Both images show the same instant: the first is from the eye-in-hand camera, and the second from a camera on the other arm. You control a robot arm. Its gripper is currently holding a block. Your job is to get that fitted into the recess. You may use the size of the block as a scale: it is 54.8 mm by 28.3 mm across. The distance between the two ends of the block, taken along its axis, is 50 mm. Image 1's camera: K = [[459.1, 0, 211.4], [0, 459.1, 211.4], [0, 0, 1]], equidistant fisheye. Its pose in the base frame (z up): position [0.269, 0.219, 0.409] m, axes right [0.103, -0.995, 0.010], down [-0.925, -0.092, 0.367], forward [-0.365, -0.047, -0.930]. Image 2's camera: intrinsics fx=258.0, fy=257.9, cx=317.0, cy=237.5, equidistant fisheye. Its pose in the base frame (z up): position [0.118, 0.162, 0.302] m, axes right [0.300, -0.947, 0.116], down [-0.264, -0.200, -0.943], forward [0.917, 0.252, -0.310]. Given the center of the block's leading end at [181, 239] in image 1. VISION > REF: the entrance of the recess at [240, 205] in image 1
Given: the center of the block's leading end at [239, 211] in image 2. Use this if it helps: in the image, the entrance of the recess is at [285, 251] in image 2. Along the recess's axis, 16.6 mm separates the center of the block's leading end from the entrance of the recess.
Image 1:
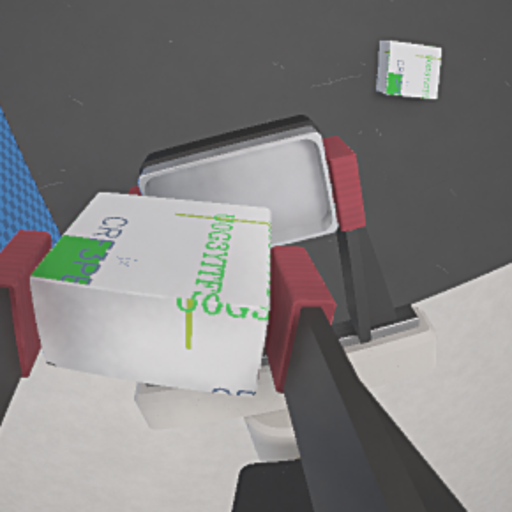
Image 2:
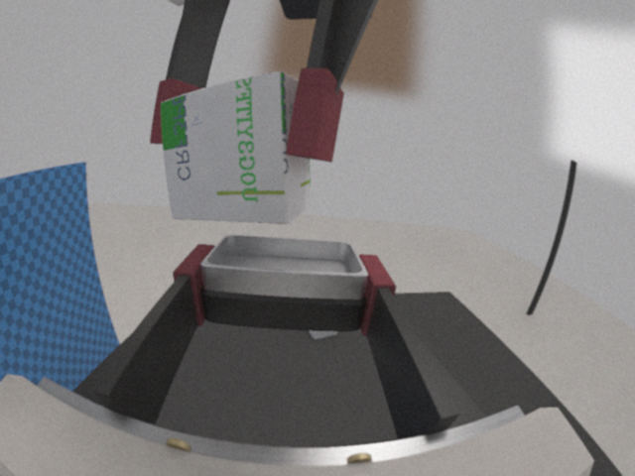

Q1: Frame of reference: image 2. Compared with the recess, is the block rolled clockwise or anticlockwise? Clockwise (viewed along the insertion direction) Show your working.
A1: Across its leading end, its midline runs from [192, 210] to [300, 213]
Matched to the recess, that would run from [182, 215] to [304, 208]
So it's rolled about 18° clockwise
Answer: clockwise

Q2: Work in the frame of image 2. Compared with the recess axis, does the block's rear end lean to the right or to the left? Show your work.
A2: Leading end at [239, 211]
30 mm back along its center line: [233, 138]
If it were straight, that would be at [242, 138]
The difference has a component of 8.8 px to the left
At about 2.47 px/mm, that's 8.8 / 2.47 = 3.6 mm
Its rear end leans asin(3.6 / 30) = 7° that way, so its leading end points to the right
Answer: left

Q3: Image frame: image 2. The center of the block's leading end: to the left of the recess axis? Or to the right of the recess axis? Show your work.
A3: Leading end at [239, 211], recess at [285, 251]
Gap along the axis ≈ 16.6 mm
Pushed straight in, it lands at [239, 248]
Its miss has a component of 46.2 px to the left
Scale that way ≈ 2.3 px/mm
Offset = 46.2 / 2.3 = 20.1 mm
Answer: left
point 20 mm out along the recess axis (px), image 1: [243, 228]
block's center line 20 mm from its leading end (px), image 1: [168, 273]
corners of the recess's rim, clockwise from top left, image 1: [140, 180], [317, 135], [334, 229], [171, 267]
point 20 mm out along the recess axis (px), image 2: [288, 206]
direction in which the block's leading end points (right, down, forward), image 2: [0.03, 0.94, 0.35]
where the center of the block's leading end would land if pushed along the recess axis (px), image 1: [184, 219]
